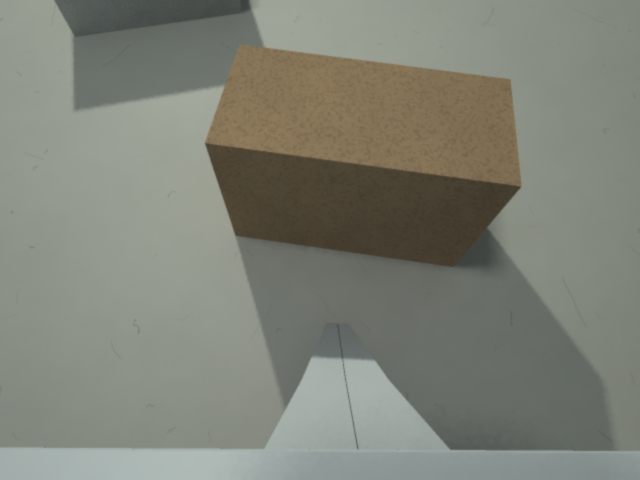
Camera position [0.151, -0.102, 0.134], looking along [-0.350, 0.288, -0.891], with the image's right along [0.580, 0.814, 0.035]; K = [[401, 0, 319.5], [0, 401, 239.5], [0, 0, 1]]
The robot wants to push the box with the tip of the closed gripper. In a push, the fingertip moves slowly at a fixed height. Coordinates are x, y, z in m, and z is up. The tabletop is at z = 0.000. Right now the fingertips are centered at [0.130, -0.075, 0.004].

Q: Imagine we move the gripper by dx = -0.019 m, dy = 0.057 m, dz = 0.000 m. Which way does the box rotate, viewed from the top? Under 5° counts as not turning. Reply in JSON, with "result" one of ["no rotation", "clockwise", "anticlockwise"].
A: {"result": "anticlockwise"}
